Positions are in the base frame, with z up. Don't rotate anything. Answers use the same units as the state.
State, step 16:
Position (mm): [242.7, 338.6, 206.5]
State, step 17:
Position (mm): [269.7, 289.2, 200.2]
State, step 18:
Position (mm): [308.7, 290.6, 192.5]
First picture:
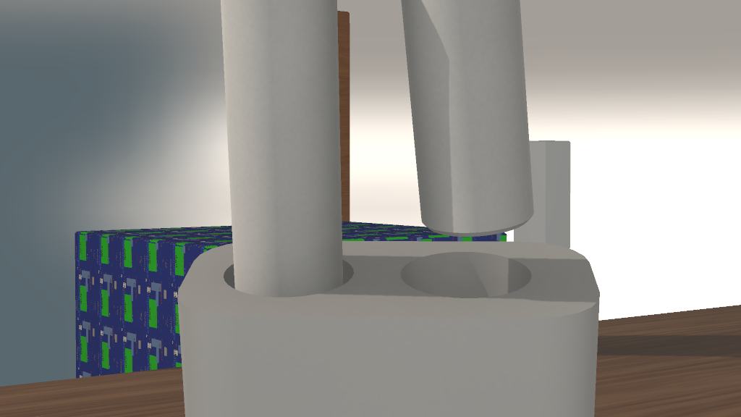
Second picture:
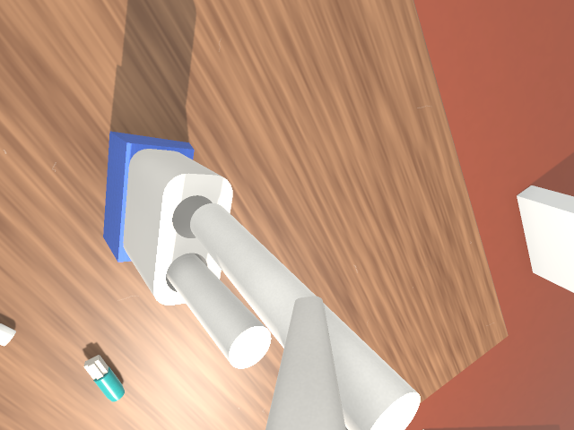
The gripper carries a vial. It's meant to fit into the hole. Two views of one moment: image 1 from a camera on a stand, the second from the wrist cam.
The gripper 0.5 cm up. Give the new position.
[308.7, 290.6, 197.5]
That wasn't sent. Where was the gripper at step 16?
[242.7, 338.6, 206.5]
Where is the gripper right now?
[308.7, 290.6, 192.5]
